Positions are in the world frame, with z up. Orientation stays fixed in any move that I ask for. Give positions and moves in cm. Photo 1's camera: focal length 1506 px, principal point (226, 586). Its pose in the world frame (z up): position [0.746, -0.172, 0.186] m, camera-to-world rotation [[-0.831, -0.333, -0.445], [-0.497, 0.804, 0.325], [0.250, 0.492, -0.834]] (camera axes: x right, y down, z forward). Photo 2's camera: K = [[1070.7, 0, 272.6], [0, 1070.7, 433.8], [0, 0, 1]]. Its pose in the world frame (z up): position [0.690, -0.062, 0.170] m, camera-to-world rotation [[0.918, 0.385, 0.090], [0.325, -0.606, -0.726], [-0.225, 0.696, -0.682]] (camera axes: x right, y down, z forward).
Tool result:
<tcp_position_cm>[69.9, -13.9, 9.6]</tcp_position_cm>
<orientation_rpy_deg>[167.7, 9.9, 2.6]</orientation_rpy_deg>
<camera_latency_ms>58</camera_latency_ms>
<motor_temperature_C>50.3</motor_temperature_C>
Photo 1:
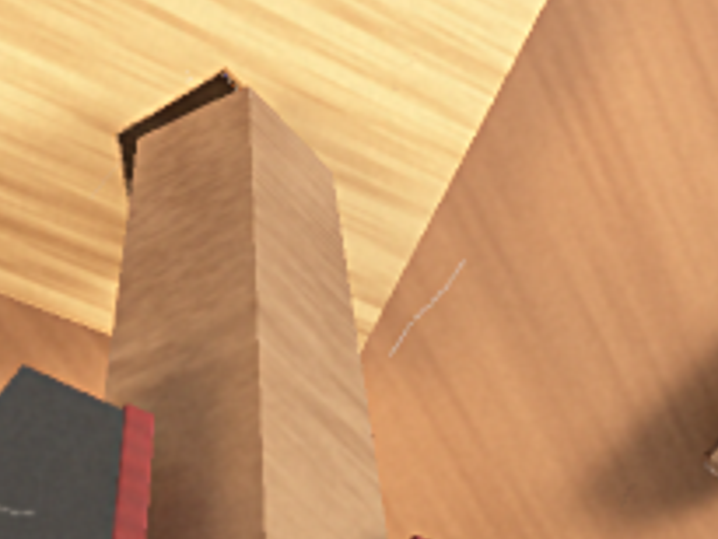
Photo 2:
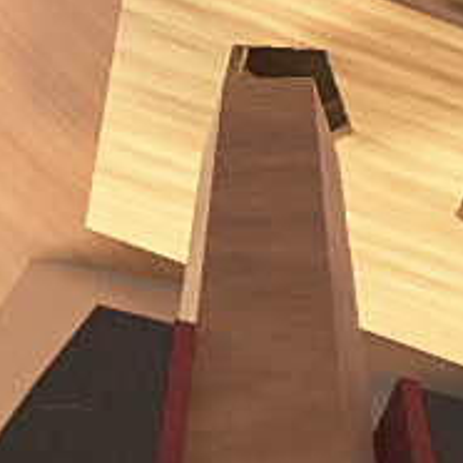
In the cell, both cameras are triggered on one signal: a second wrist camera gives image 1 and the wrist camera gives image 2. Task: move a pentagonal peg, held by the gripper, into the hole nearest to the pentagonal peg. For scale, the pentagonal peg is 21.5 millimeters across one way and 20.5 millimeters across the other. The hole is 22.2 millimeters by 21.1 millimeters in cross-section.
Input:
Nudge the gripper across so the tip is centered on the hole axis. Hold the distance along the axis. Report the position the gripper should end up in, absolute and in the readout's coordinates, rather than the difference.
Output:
[69.9, -13.8, 9.6]
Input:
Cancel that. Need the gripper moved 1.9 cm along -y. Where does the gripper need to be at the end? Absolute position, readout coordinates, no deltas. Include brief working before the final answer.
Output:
Now at [69.9, -13.9, 9.6]
Move by [0.0, -1.9, 0.0]
x: 69.9 + 0.0 = 69.9
y: -13.9 - 1.9 = -15.8
z: 9.6 + 0.0 = 9.6
So: [69.9, -15.8, 9.6]
